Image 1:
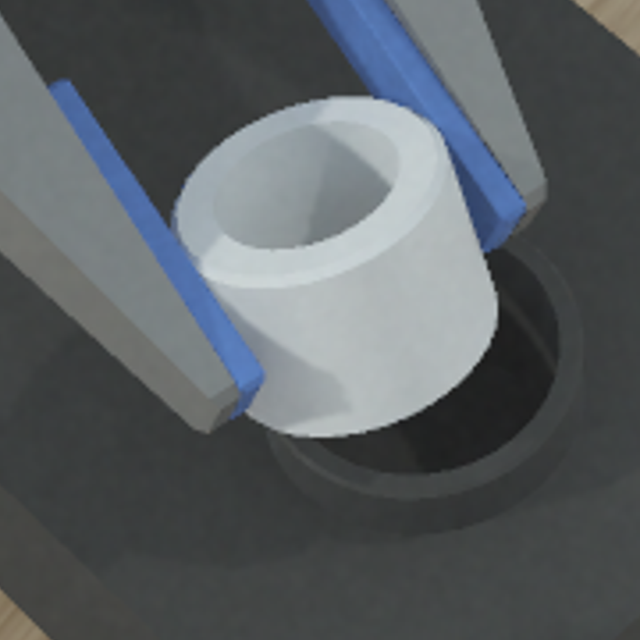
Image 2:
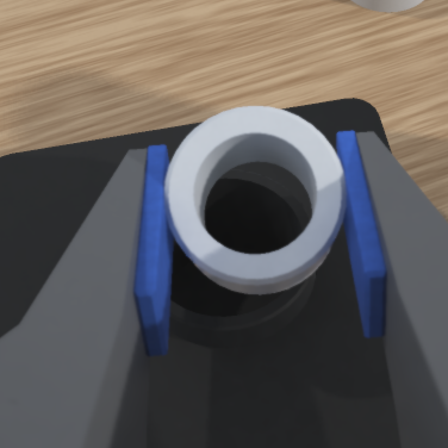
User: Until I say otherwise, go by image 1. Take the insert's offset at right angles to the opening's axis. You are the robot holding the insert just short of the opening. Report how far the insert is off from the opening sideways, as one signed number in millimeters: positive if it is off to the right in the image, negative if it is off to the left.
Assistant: -4.2 mm

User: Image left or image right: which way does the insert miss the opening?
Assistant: Image left

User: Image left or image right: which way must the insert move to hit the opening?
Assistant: Image right

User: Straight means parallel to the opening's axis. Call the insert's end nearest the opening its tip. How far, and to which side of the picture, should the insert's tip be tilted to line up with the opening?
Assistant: 9° to the left

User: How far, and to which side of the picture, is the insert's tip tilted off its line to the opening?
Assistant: 9° to the right

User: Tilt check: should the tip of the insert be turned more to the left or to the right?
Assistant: left

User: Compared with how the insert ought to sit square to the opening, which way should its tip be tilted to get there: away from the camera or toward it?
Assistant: Away from the camera

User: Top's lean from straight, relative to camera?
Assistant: 20° away from the camera.

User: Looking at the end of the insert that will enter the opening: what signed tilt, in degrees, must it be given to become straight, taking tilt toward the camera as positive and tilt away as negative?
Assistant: -20°

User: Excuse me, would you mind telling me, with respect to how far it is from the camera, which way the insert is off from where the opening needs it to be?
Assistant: Too near the camera

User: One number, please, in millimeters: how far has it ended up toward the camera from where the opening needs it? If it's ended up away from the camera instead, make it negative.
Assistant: +2.5 mm

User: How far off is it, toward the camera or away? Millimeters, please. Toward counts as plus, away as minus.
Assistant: +2.5 mm
